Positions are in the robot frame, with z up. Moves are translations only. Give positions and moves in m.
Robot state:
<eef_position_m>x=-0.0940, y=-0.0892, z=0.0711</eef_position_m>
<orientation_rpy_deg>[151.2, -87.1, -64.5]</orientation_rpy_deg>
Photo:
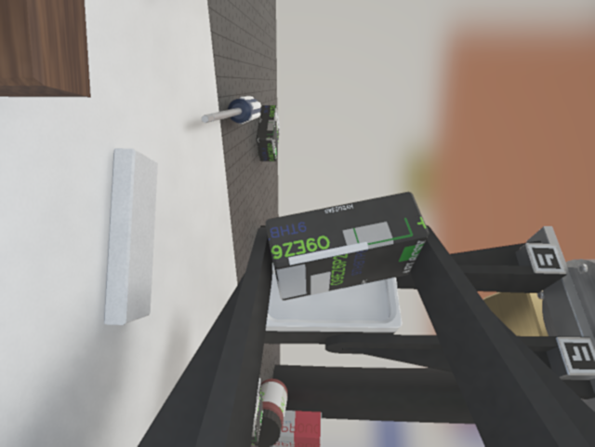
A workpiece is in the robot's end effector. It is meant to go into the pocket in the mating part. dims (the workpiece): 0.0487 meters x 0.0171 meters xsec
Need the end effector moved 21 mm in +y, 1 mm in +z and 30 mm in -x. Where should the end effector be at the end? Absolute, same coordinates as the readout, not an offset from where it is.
x=-0.1240, y=-0.0682, z=0.0721
